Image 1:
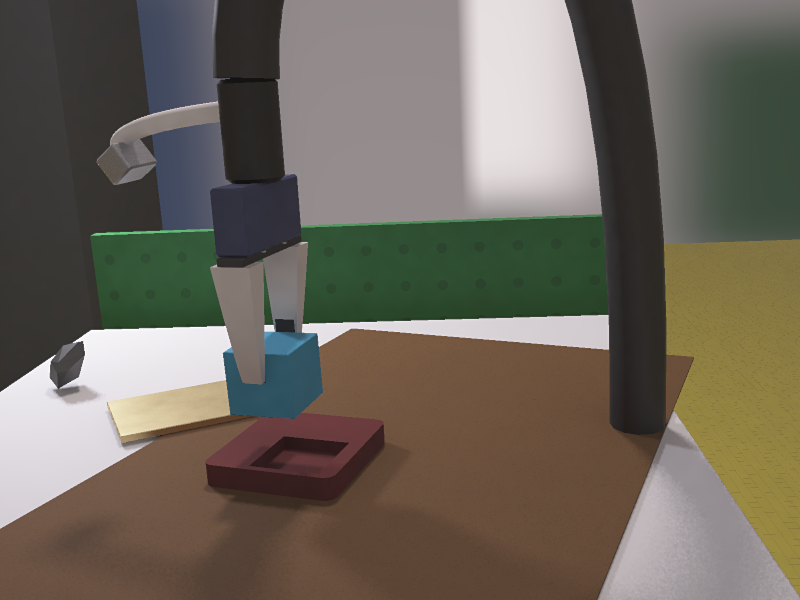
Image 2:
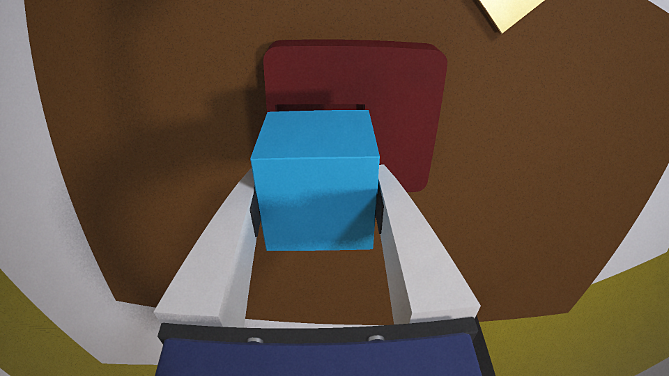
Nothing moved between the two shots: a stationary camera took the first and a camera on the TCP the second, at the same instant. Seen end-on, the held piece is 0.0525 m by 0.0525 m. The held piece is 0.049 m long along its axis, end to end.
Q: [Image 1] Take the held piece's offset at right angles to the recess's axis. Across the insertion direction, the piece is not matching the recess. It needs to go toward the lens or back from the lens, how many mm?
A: Toward the lens, 7 mm.
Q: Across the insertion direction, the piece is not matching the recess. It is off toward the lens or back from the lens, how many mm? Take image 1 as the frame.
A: Back from the lens, 7 mm.
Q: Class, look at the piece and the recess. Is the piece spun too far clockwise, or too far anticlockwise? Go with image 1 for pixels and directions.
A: anticlockwise
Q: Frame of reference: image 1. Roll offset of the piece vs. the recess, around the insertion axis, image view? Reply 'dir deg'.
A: ccw 2
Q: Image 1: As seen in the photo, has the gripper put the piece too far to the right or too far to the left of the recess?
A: It has put it too far to the left.
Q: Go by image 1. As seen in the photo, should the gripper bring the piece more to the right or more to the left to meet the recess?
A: It should bring it more to the right.
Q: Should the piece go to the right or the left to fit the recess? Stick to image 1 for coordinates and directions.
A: It should go to the right.
